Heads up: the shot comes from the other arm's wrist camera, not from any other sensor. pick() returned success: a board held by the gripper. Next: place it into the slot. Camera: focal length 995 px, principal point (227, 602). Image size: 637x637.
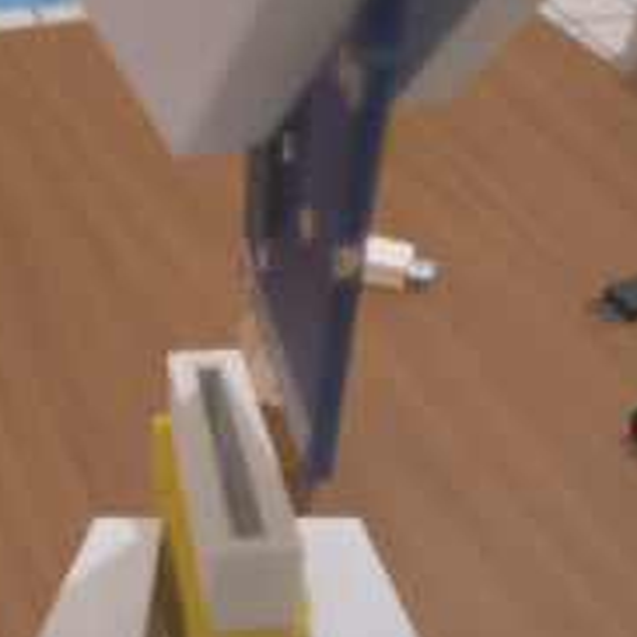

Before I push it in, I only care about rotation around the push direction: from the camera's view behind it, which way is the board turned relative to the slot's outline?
Counterclockwise

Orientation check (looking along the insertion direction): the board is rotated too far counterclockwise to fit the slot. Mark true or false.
True

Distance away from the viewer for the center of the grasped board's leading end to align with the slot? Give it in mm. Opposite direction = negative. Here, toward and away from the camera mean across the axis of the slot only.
-0.8

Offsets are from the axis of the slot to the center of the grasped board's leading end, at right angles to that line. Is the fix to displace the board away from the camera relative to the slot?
No

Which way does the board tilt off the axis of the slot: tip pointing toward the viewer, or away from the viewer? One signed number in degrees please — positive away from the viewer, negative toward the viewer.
+10

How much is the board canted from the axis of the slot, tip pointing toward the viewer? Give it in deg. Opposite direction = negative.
-10

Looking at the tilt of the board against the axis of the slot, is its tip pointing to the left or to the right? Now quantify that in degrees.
1 degree left
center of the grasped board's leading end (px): (281, 370)
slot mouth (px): (227, 437)
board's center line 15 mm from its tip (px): (298, 177)
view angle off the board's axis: 52 degrees
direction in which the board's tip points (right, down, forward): [-0.03, 0.62, 0.78]

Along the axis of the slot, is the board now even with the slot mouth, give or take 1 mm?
no
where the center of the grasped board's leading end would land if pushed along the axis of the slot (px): (277, 434)
